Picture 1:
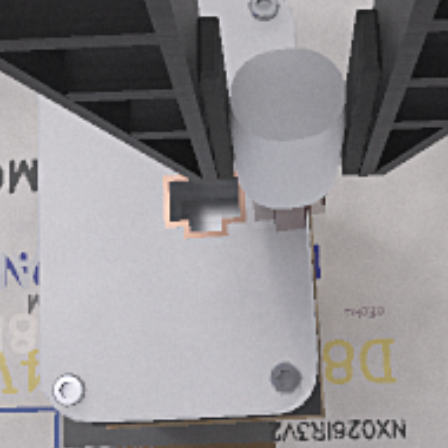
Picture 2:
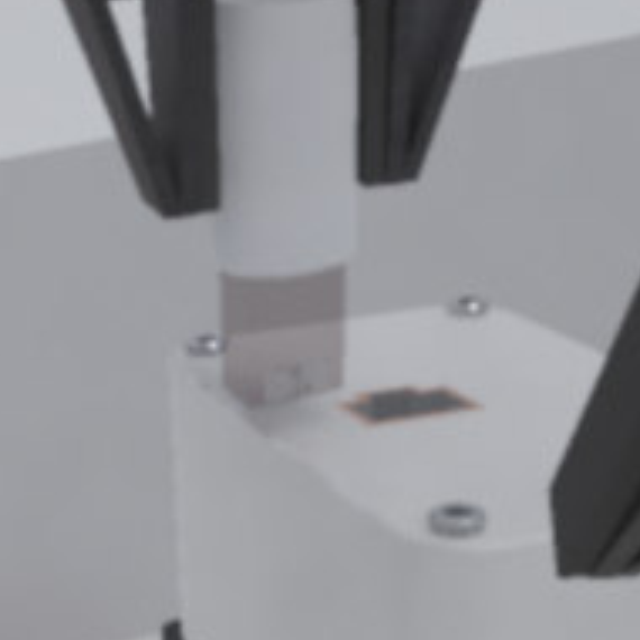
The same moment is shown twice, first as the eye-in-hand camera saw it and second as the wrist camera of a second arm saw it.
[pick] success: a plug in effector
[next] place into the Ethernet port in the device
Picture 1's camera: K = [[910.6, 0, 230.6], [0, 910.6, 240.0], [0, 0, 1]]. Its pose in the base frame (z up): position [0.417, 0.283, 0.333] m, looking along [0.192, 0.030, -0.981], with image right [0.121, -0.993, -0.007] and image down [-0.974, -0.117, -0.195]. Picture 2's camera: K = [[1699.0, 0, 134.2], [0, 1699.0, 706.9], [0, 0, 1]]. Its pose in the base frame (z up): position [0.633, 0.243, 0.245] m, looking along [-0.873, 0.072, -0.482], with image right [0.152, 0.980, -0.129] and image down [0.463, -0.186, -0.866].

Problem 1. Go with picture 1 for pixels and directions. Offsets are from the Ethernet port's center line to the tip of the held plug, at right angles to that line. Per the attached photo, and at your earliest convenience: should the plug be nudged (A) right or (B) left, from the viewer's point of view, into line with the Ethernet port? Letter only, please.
B

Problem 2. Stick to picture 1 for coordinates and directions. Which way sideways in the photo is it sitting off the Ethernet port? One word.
right
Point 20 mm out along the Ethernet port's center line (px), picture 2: (412, 226)
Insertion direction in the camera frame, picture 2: [0.05, 0.88, 0.46]
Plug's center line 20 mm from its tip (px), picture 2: (281, 210)

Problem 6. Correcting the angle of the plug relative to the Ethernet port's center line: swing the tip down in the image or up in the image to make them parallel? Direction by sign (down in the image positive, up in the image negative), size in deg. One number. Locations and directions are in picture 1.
-5.1

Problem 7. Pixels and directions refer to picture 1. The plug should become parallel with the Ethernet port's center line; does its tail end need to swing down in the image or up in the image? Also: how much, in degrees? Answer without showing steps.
Down, 5.1 degrees
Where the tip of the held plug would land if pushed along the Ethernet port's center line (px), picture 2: (283, 420)
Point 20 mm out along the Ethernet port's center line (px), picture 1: (189, 168)
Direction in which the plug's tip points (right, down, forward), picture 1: [0.06, 0.28, 0.96]
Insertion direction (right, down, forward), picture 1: [0.09, 0.19, 0.98]
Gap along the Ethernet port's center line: 3 mm
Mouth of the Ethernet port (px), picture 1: (204, 199)
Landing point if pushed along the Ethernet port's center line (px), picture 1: (287, 204)

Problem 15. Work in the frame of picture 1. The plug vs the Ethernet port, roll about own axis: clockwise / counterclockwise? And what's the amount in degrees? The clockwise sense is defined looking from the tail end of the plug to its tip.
Counterclockwise, 3.8 degrees
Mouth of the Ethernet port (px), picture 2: (408, 406)
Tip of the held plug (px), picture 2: (283, 389)

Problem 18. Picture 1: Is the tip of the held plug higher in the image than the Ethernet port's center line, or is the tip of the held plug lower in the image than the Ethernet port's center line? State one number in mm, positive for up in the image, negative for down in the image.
-1

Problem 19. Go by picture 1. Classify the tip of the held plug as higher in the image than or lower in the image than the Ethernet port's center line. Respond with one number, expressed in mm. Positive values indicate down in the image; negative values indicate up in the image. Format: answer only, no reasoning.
1

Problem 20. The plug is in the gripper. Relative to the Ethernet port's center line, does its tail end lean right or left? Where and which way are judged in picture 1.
Right

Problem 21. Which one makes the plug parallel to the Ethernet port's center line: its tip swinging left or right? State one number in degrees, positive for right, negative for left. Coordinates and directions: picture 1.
1.7
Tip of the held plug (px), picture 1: (286, 199)
